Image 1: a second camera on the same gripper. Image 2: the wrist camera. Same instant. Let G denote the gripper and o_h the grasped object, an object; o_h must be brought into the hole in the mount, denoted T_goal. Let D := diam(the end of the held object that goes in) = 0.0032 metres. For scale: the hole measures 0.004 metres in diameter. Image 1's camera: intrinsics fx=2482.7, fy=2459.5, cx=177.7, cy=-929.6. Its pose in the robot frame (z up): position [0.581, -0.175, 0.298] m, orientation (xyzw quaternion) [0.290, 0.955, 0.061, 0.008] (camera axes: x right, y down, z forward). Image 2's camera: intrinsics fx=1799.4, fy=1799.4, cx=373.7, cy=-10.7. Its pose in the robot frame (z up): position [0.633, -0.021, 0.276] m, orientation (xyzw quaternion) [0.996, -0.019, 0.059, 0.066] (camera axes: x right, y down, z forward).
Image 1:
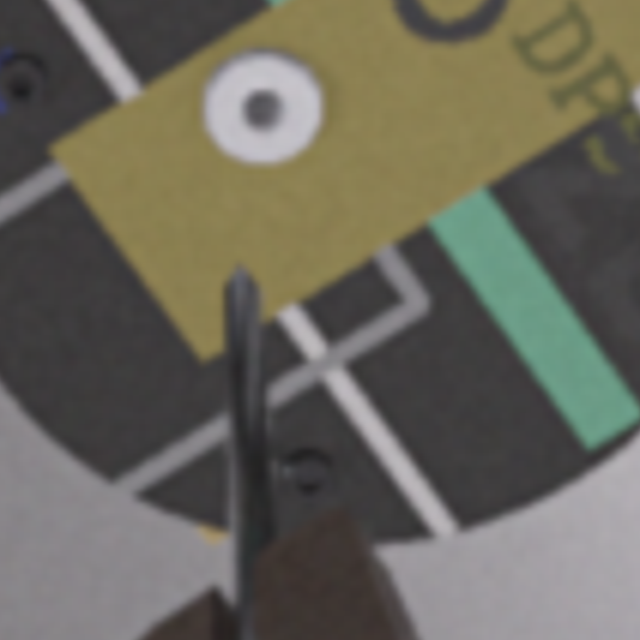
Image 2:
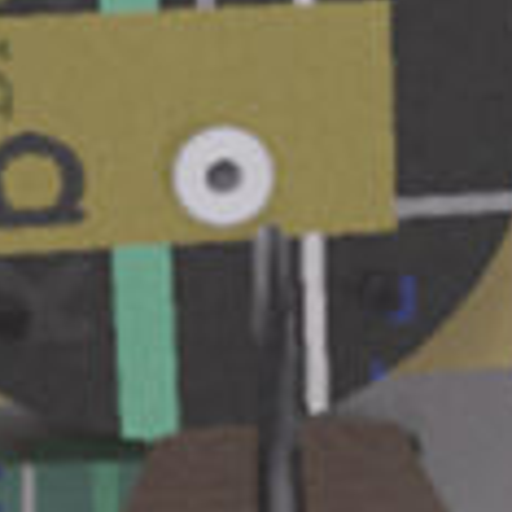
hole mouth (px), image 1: (263,110)
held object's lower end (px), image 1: (240,266)
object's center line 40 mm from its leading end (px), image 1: (255,554)
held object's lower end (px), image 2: (269,223)
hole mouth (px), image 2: (223,178)
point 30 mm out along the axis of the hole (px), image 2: (236,254)
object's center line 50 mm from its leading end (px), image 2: (280,484)
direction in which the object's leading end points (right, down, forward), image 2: [-0.07, -0.24, 0.97]
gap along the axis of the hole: 0.0203 m
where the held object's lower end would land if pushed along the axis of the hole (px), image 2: (257,174)
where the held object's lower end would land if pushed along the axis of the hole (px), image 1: (230,133)
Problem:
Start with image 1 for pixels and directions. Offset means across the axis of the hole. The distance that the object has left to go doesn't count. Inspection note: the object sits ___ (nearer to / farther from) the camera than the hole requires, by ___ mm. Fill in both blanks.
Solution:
Farther from, 1.9 mm
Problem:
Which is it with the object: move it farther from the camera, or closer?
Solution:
Move it closer to the camera, 1.9 mm.
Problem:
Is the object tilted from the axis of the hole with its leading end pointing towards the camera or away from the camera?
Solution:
away
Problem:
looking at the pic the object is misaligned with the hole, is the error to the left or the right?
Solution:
to the left
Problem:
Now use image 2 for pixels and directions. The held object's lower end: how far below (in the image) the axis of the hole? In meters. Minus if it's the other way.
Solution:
-0.0003
